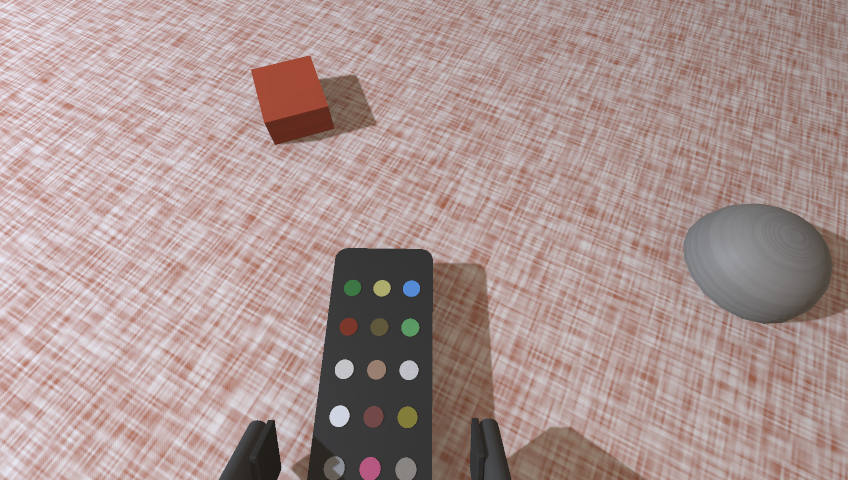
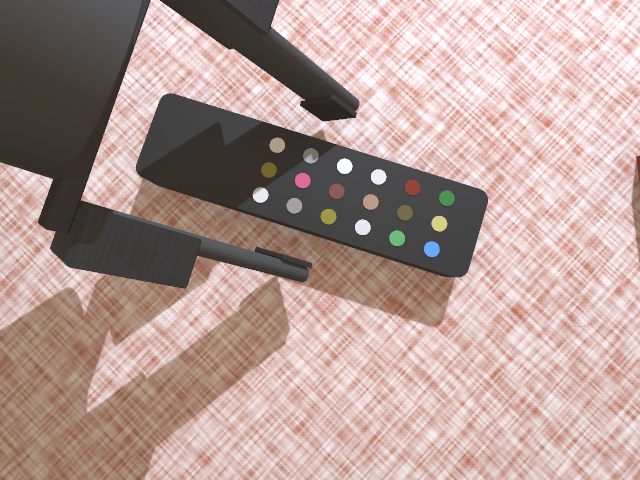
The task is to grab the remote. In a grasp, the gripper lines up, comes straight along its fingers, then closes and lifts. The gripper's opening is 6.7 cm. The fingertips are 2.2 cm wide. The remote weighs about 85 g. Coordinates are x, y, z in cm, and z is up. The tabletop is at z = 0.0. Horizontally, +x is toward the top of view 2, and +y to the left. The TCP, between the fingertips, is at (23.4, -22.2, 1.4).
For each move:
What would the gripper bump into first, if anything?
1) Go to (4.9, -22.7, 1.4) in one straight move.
The remote
